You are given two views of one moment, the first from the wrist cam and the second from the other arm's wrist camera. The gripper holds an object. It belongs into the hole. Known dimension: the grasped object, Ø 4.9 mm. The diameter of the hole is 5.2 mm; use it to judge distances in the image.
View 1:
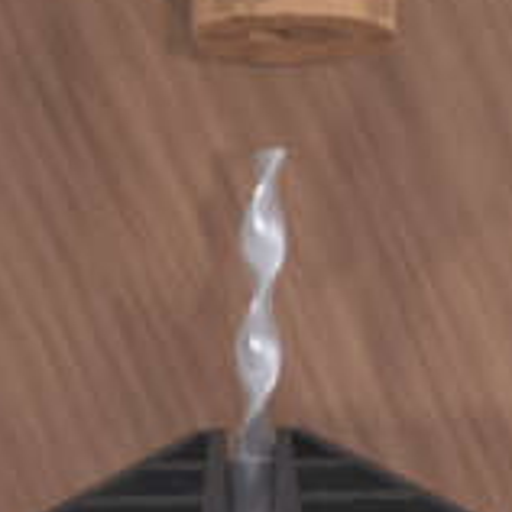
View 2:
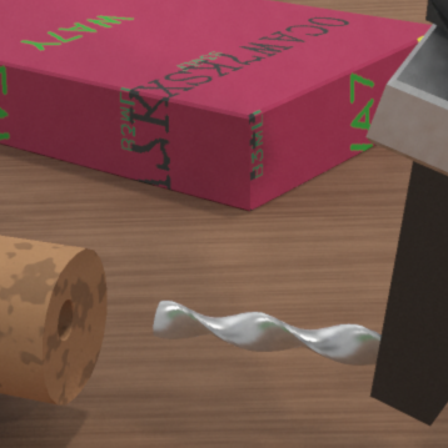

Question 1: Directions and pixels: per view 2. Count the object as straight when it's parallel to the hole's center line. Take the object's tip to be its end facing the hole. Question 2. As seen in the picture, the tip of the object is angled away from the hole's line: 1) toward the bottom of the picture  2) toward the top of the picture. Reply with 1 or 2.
1

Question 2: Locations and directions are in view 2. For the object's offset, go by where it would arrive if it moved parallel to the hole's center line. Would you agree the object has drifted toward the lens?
Yes

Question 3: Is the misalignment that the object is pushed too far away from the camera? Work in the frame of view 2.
No

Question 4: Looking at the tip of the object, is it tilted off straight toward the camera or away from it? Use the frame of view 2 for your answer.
Away

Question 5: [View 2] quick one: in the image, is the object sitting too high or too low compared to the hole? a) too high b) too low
a

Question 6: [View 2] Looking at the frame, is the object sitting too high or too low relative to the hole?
Too high
